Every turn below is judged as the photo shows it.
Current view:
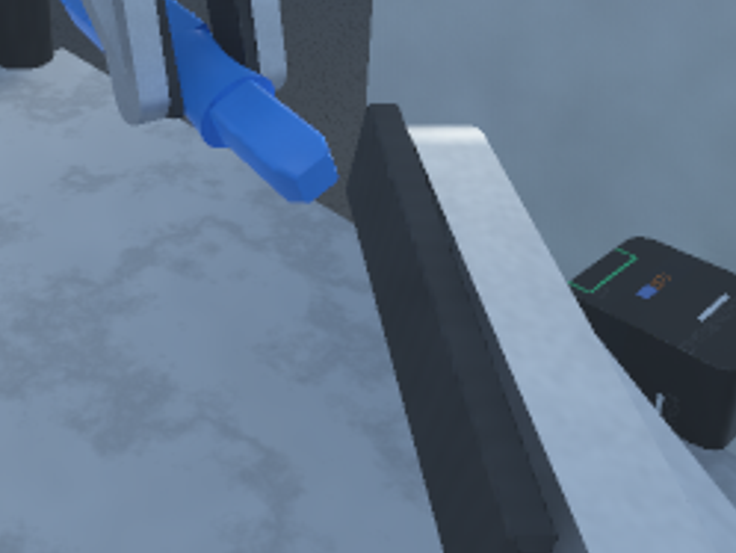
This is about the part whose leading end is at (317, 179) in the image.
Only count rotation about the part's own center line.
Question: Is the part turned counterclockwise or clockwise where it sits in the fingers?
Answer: Counterclockwise
